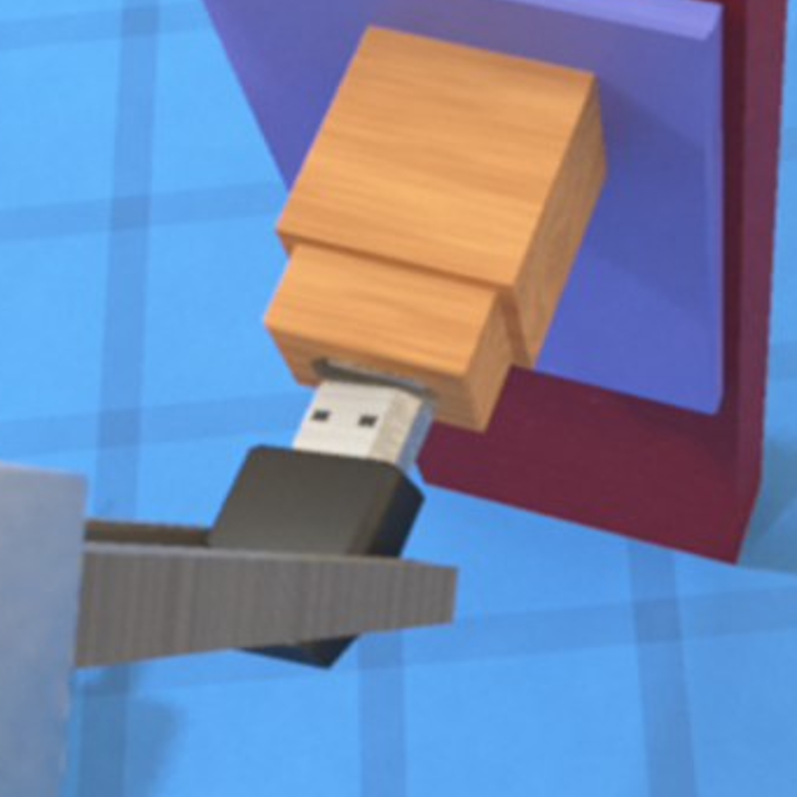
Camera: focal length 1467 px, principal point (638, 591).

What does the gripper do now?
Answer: Twist the grasped connector 20° clockwise, as seen from its rear end. Then push it straight in.
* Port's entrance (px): (374, 380)
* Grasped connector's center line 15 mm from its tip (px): (315, 519)
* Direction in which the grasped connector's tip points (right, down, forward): [0.32, -0.89, 0.33]
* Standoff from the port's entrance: 2 mm
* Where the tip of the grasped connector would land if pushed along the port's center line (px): (377, 381)
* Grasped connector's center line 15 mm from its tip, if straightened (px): (318, 520)
